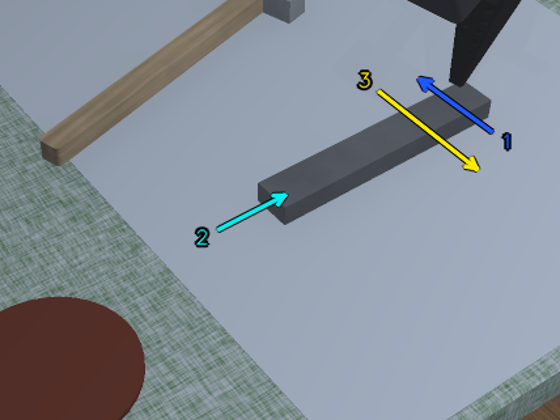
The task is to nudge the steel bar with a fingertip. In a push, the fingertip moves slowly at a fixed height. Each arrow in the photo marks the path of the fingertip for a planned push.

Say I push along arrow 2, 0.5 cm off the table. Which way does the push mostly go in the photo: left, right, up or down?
right

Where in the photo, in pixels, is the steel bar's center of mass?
(378, 148)

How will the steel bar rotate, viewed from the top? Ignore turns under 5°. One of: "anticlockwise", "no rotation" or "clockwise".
no rotation
